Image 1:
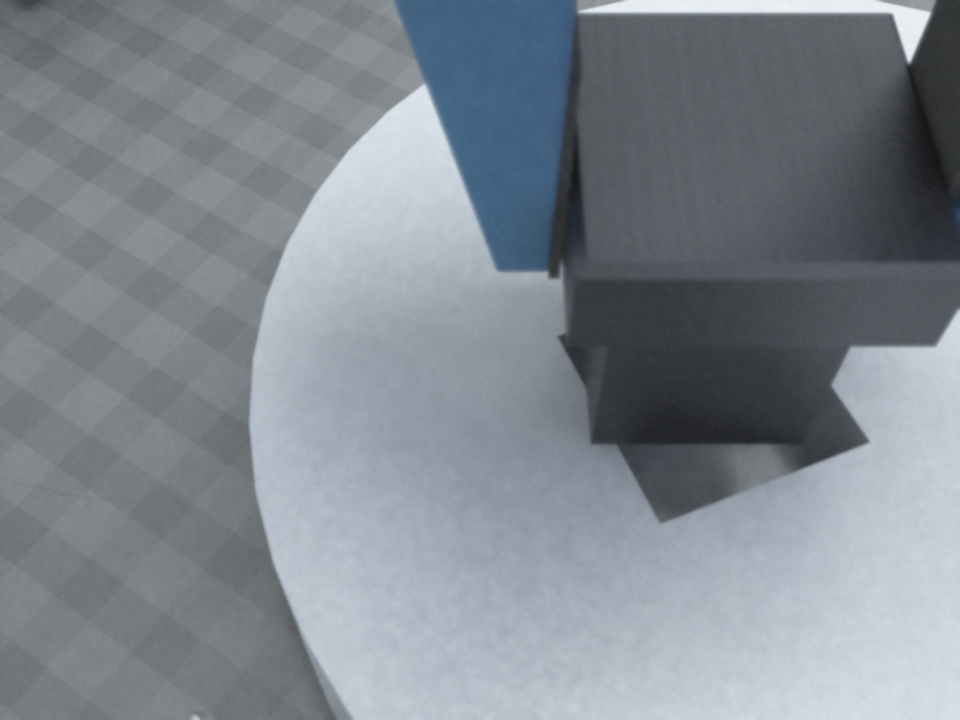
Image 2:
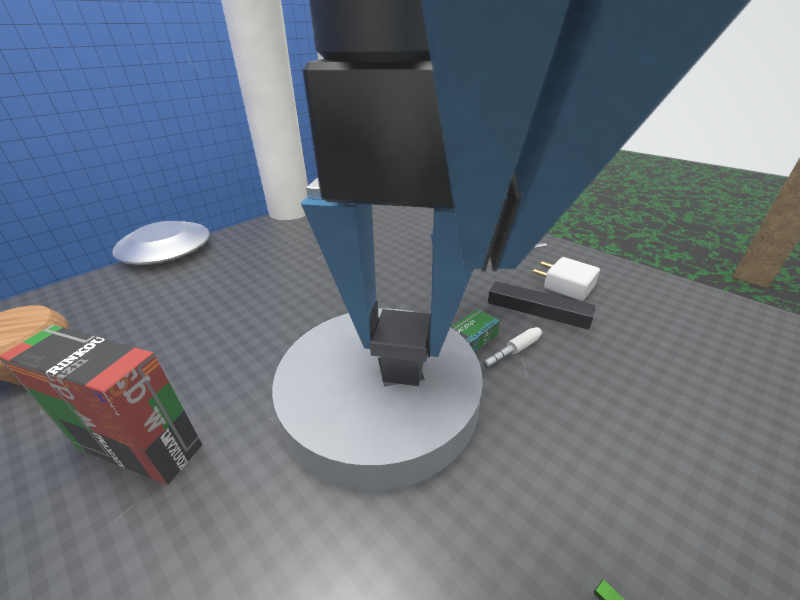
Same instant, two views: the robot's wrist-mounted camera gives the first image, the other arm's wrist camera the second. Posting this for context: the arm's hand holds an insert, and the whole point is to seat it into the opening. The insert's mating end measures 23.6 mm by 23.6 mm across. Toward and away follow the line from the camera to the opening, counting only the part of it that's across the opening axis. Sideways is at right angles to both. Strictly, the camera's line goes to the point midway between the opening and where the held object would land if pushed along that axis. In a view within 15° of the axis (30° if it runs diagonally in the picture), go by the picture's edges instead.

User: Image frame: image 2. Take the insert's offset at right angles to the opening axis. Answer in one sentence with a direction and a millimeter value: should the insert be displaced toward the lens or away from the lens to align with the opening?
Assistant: It should be displaced 3.7 mm away from the lens.
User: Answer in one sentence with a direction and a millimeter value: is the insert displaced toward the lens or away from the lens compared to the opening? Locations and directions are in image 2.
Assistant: It is displaced 3.7 mm toward the lens.
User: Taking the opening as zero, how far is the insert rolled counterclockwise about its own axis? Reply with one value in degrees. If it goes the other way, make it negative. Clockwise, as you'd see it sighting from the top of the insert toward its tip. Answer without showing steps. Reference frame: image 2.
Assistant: -22
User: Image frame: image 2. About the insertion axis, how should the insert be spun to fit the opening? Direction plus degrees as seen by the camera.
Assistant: CCW 22°
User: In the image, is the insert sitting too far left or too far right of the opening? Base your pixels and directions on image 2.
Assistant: Right
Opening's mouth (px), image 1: (708, 387)
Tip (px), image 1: (684, 356)
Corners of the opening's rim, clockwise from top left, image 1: (557, 336), (751, 269), (870, 442), (660, 524)
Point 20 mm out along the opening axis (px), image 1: (743, 283)
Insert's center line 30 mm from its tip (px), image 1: (735, 181)
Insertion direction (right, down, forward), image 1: [0.00, 0.55, 0.83]
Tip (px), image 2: (403, 370)
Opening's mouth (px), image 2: (400, 368)
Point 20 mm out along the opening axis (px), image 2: (400, 346)
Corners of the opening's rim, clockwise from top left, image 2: (377, 357), (415, 351), (425, 379), (384, 386)
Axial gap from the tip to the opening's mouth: 1.7 mm
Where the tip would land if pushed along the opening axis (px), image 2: (403, 372)
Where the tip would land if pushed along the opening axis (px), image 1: (682, 364)
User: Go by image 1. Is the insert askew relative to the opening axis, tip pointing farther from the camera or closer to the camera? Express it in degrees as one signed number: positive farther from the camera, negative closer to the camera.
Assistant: 0
